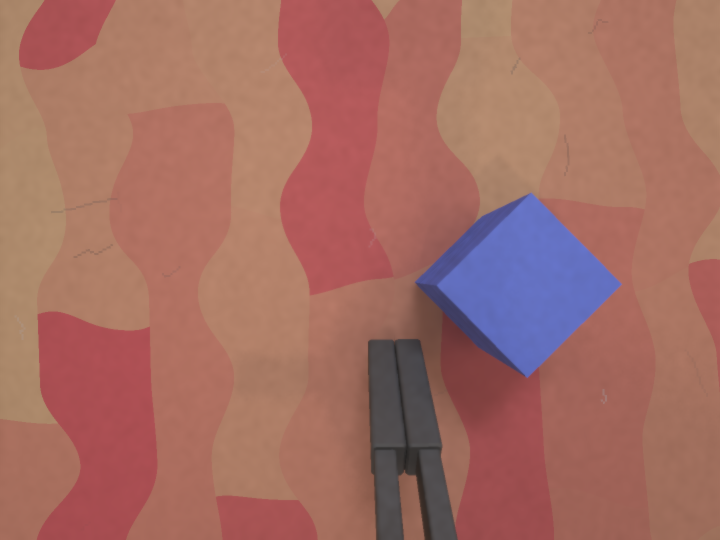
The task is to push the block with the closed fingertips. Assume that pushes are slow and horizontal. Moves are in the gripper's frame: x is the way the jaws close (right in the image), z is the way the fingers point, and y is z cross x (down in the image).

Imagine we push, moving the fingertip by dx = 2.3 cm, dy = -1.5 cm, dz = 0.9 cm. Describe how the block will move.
It slides along with almost no turn.

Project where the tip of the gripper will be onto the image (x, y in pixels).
(466, 296)

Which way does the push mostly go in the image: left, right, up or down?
right
